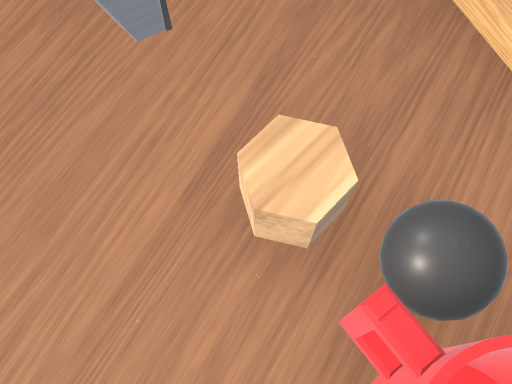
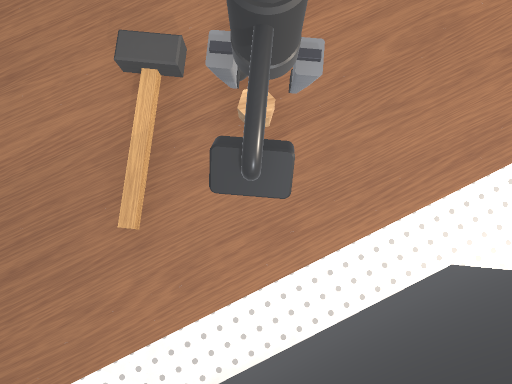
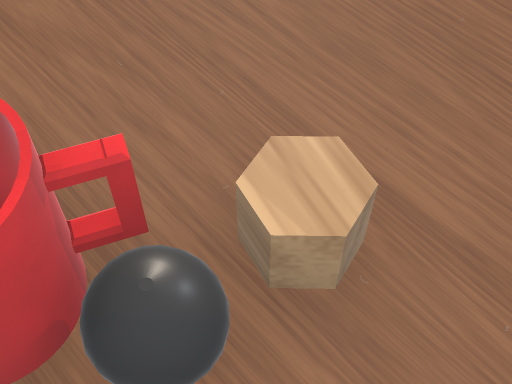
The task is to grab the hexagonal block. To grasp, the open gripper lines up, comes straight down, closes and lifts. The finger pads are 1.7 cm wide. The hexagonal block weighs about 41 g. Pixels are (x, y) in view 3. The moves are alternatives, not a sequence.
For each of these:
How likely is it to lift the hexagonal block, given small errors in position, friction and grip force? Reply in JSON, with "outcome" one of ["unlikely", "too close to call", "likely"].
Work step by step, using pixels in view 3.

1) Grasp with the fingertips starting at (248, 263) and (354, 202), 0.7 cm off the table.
Way in: clear.
The fingers overlap it by 3.2 cm from their tips.
Width at the pads: 4.6 cm
Once gripped, the pads press on it about 5° from head-on.
Weight: about 41 g
Center of mass: (303, 213), 0.1 cm horizontally from the middle of where it's gripped
The pads can hold that.
Answer: {"outcome": "likely"}

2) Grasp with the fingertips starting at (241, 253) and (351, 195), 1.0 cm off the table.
Way in: clear.
The fingers overlap it by 2.9 cm from their tips.
Width at the pads: 4.5 cm
Once gripped, the pads press on it head-on.
Weight: about 41 g
Center of mass: (303, 213), 0.2 cm horizontally from the middle of where it's gripped
The pads can hold that.
Answer: {"outcome": "likely"}

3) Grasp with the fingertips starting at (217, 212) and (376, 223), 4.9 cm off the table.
Way in: clear.
Between the pads: nothing. They close 1.0 cm short of it.
Answer: {"outcome": "unlikely"}

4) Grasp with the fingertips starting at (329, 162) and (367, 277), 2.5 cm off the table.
Way in: a finger hits the hexagonal block at (312, 142).
Answer: {"outcome": "unlikely"}

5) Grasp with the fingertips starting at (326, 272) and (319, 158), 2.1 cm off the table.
Way in: clear.
The fingers overlap it by 1.8 cm from their tips.
Width at the pads: 4.4 cm
Once gripped, the pads press on it head-on.
Weight: about 41 g
Center of mass: (303, 213), 0.8 cm horizontally from the middle of where it's gripped
The pads can hold that.
Answer: {"outcome": "likely"}

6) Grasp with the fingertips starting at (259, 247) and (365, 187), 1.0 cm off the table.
Way in: a finger hits the hexagonal block at (247, 191).
Answer: {"outcome": "unlikely"}
